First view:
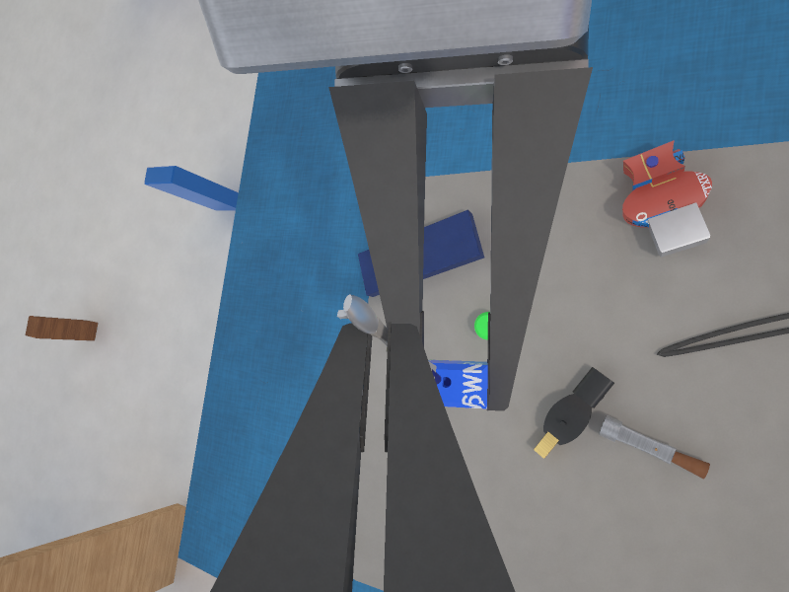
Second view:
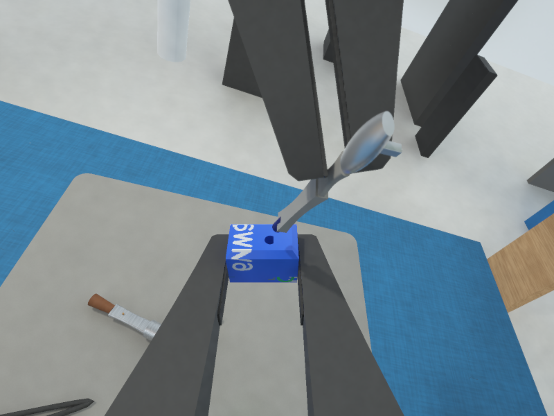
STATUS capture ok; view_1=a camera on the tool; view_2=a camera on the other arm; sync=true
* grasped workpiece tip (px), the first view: (436,379)
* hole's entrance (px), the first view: (445,382)
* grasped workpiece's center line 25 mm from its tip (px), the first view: (407,354)
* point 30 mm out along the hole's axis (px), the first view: (438,394)
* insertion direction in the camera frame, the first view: [0.19, 0.06, 0.98]
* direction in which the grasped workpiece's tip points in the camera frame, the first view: [0.44, 0.46, 0.77]
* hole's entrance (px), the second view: (270,239)
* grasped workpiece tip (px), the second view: (277,227)
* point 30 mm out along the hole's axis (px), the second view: (268,174)
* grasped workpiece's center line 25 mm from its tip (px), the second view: (305,201)
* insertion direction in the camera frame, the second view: [0.00, 0.71, 0.71]
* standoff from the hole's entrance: 9 mm
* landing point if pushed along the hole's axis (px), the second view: (277,244)
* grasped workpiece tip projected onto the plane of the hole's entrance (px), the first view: (439,376)
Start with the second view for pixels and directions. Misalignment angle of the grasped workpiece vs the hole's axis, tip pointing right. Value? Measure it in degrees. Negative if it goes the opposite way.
-17
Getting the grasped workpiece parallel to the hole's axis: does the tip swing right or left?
right
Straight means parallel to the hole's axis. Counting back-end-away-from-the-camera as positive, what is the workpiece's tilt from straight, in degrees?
-25 degrees
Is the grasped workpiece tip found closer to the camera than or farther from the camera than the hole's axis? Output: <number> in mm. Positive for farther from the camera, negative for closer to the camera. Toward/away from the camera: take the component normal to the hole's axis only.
-2
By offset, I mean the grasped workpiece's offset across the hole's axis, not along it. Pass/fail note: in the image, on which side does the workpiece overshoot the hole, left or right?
Right
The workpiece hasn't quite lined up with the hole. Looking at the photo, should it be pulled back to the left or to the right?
It should be pulled back to the left.
